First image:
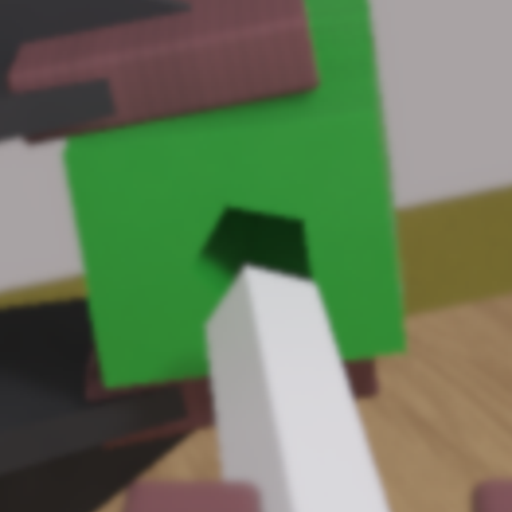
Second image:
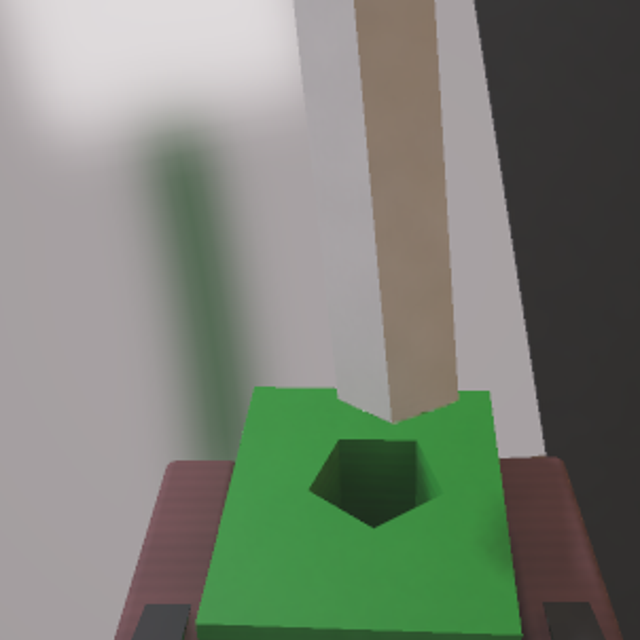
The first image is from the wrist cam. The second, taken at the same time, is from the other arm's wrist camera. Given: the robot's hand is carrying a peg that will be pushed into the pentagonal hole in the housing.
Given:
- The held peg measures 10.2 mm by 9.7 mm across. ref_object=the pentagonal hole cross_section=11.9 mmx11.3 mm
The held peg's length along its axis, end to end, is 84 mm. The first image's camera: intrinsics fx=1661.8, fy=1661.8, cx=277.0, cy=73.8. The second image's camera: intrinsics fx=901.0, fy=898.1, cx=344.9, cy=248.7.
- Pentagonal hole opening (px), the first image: (255, 261)
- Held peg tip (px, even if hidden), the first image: (266, 319)
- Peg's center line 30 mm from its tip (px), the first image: (297, 462)
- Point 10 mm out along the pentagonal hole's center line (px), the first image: (250, 307)
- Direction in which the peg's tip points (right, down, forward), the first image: [-0.08, -0.20, 0.98]
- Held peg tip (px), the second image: (400, 395)
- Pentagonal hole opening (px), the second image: (376, 476)
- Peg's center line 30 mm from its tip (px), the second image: (370, 43)
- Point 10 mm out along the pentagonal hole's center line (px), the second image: (375, 386)
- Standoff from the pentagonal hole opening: 8 mm
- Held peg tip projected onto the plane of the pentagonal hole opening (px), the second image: (400, 469)
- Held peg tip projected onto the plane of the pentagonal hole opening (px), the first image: (269, 281)

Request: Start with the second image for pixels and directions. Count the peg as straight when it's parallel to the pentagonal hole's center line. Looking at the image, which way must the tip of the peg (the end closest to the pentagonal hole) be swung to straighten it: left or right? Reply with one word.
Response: left

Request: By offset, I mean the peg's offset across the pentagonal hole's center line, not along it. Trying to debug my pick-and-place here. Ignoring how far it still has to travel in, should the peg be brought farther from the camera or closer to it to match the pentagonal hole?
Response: Closer

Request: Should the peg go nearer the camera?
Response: Yes

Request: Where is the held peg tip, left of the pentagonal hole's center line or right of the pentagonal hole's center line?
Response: Right

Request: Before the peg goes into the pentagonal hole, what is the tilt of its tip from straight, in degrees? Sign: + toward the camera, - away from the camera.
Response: +8°

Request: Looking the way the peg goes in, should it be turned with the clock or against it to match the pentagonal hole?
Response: Against it

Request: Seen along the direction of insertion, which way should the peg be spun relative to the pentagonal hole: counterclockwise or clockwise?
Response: It should be spun counterclockwise.
